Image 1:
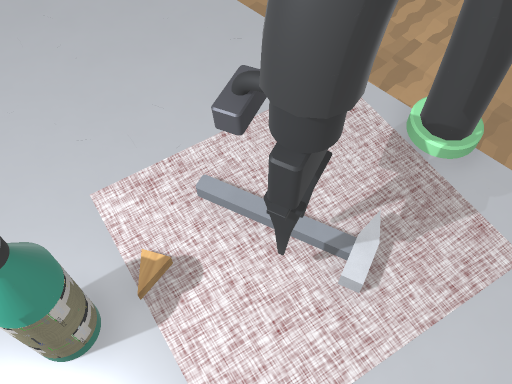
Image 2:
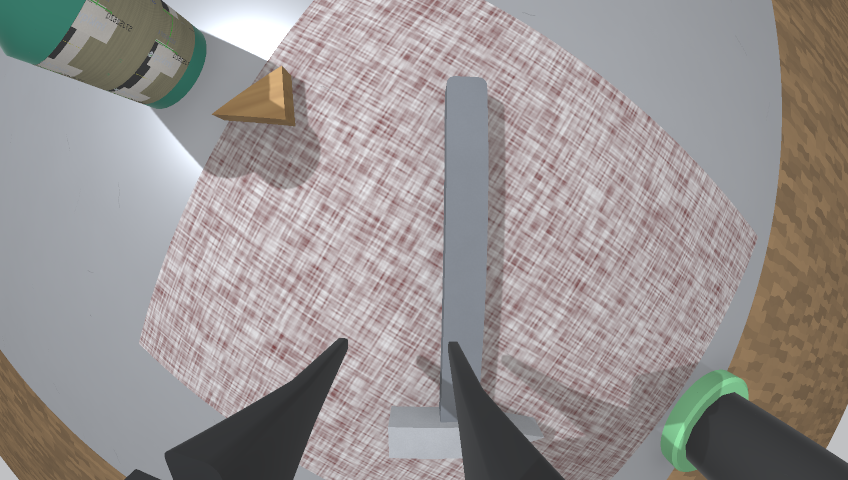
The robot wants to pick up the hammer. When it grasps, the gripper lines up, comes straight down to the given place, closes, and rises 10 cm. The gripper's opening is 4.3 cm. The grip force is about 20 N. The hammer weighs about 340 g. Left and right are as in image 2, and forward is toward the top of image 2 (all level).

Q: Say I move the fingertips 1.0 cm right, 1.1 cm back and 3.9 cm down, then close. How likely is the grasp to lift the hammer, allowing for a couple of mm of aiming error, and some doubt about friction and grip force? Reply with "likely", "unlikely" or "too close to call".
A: unlikely

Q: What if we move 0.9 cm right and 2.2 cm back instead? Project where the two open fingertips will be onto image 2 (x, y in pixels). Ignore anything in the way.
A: (369, 388) and (466, 390)

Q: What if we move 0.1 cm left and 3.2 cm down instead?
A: (358, 321) and (441, 324)

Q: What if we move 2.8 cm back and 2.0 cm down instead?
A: (359, 380) and (444, 383)

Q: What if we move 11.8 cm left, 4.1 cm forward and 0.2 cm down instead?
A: (139, 246) and (197, 248)
